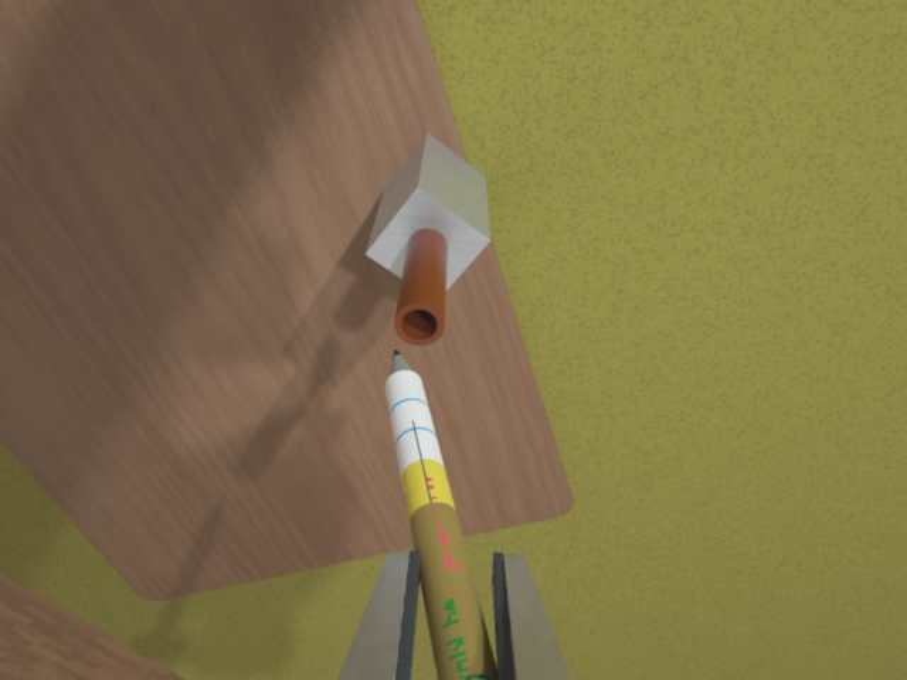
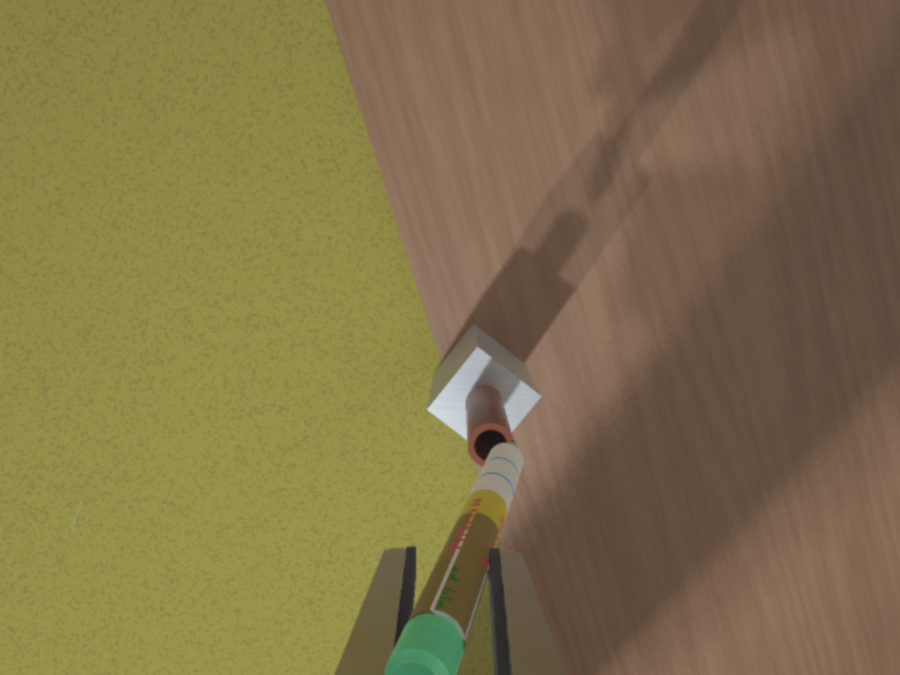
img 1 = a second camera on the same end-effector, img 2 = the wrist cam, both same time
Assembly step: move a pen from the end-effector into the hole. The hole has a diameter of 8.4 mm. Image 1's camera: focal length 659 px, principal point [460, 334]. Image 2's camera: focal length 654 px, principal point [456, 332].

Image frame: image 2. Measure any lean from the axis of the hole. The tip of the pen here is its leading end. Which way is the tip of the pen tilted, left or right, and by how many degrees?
Right, 12 degrees
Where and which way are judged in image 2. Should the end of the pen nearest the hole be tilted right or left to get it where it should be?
left
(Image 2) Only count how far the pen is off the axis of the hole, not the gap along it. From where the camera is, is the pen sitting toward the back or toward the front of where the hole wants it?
front
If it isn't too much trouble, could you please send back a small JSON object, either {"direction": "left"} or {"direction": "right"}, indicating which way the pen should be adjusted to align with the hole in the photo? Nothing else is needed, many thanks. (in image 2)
{"direction": "left"}
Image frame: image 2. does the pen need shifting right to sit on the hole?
no
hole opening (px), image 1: [419, 324]
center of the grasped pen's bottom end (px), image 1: [395, 351]
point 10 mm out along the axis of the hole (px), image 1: [416, 349]
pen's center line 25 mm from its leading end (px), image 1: [411, 421]
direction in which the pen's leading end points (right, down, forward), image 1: [-0.20, -0.52, 0.83]
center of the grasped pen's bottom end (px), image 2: [513, 441]
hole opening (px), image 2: [490, 445]
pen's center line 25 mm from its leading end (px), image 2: [498, 479]
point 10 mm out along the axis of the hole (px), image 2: [493, 459]
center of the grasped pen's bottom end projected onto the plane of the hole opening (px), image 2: [511, 433]
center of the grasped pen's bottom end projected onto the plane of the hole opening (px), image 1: [398, 336]
